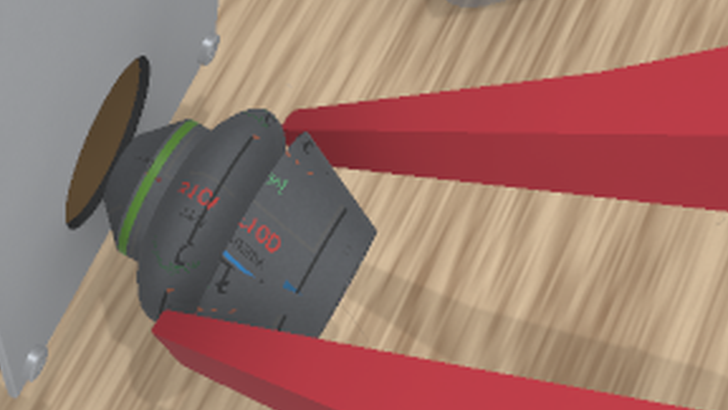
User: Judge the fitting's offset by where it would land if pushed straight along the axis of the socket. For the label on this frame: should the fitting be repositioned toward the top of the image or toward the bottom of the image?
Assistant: Top
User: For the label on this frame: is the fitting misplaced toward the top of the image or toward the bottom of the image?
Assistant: Bottom
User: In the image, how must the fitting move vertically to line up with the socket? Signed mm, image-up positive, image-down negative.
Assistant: +2.6 mm
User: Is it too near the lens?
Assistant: No
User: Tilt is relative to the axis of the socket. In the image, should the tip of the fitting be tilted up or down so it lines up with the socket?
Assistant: down
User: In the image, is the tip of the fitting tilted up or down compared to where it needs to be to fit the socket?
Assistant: up
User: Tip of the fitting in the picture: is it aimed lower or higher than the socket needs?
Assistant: higher
